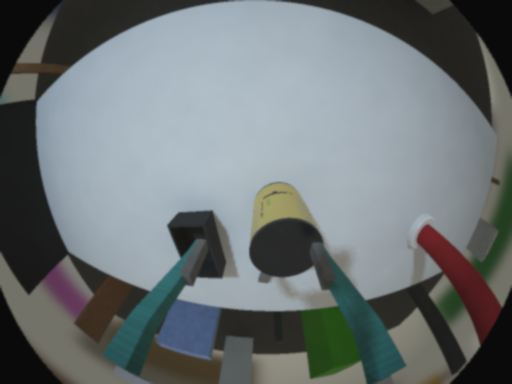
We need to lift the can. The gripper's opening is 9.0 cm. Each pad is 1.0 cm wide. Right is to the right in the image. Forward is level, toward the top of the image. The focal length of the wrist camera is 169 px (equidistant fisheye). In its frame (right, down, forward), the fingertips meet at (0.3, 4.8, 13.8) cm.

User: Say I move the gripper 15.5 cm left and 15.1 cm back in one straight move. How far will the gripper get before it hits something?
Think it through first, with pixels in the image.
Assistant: Path of the gripper's tip: (258, 248) to (161, 308)
Height above the table: 12.3 cm to 12.3 cm
Nothing is in the way.
Answer: All the way

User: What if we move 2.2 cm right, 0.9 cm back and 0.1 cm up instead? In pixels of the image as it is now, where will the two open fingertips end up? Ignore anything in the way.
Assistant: (232, 255) and (331, 254)

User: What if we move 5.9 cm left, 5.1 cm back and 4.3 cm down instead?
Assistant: (180, 250) and (247, 257)

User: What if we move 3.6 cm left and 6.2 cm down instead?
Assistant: (194, 211) and (267, 214)

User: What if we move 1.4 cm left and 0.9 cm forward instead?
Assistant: (190, 235) and (296, 240)
